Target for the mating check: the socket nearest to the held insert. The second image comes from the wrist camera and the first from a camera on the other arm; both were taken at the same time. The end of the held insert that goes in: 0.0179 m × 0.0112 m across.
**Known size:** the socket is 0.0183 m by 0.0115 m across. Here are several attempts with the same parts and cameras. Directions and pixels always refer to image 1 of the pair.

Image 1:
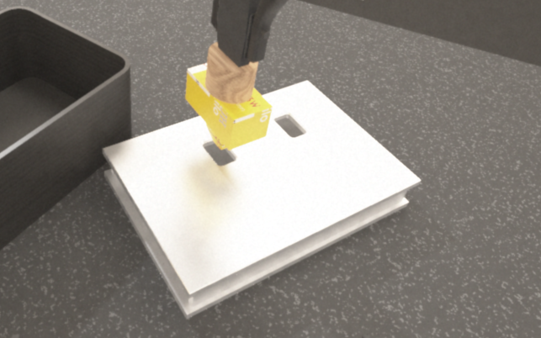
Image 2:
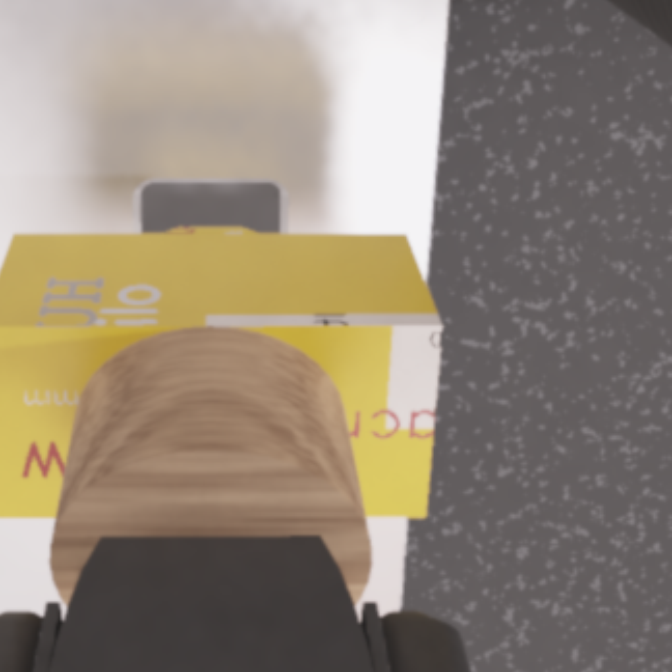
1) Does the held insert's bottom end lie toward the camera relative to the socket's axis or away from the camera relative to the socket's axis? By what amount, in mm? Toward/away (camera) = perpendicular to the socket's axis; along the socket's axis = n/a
Toward, 0.1 mm
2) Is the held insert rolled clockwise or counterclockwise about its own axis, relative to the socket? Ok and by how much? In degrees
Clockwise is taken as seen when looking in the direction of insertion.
0 degrees
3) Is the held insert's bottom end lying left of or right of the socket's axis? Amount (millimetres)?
0.0 mm
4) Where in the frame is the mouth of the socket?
(219, 150)
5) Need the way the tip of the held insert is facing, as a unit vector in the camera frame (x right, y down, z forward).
[-0.06, 0.73, 0.68]

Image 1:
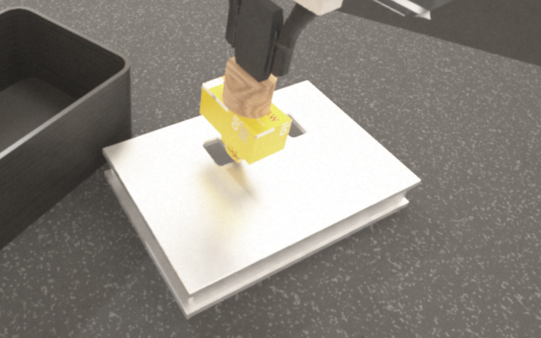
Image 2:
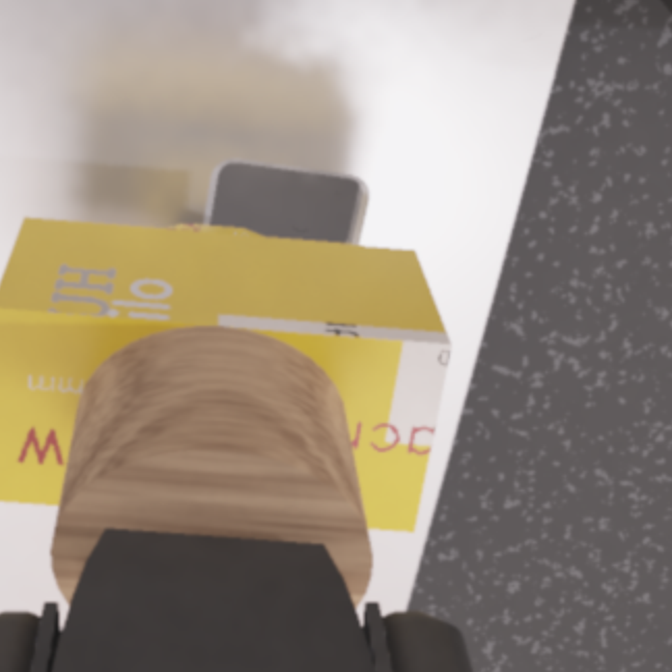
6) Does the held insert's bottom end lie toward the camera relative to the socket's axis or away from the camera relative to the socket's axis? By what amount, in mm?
Toward, 3.9 mm
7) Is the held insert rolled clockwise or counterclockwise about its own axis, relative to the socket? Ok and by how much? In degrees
Counterclockwise, 3 degrees
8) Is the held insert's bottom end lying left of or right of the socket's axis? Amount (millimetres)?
Right, 8.9 mm
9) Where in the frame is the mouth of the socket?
(219, 150)
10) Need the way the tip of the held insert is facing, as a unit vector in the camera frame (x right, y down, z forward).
[-0.07, 0.73, 0.68]

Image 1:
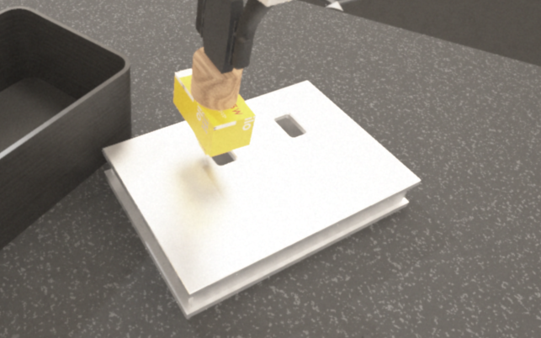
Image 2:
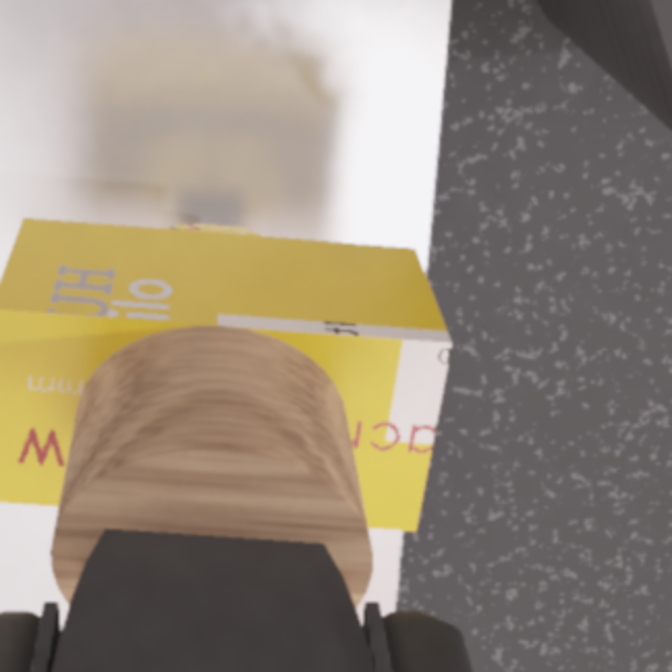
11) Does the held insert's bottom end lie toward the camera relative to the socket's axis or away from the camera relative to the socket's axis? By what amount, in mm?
Toward, 4.7 mm
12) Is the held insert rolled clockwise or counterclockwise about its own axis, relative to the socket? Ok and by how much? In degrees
Clockwise, 4 degrees
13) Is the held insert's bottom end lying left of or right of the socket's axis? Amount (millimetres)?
Left, 6.7 mm
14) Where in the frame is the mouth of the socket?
(219, 150)
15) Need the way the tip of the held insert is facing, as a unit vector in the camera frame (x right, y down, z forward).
[-0.07, 0.73, 0.68]
